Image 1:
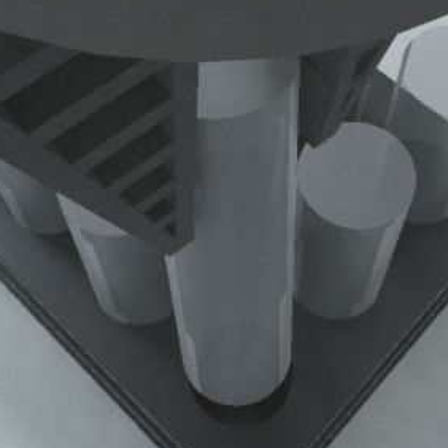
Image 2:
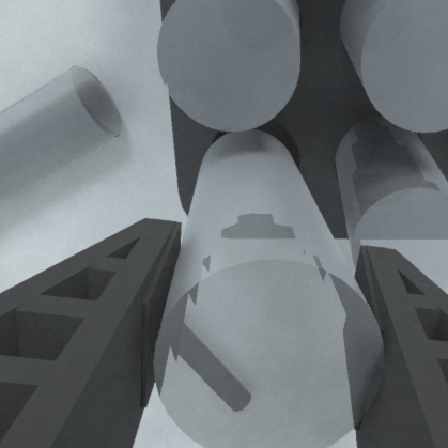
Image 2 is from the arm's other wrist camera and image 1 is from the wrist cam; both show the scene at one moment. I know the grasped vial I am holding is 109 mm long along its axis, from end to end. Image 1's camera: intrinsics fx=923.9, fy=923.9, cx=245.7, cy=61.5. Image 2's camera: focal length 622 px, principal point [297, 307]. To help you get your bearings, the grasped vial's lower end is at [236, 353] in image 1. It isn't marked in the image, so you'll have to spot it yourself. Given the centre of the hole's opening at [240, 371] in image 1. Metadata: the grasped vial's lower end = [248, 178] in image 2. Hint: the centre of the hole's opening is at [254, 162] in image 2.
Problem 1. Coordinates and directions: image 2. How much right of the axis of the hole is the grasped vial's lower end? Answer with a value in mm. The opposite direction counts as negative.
-1

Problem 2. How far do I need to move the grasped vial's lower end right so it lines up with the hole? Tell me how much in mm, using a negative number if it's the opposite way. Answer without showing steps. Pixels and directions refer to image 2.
1

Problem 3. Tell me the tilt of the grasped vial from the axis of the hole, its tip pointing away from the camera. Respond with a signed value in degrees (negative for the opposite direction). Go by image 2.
8.1

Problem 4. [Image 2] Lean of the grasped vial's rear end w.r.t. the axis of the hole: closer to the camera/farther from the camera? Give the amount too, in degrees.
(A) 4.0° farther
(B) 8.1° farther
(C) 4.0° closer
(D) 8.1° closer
D
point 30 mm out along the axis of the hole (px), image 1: [240, 337]
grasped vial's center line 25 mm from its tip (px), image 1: [233, 305]
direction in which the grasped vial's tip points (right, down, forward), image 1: [0.02, 0.67, 0.74]
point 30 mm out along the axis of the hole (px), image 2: [247, 197]
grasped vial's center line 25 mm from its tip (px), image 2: [250, 199]
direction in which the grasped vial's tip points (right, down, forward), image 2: [-0.10, -0.39, 0.92]
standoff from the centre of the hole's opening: 17 mm
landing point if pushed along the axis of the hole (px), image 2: [252, 160]
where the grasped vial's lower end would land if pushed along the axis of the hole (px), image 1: [237, 371]
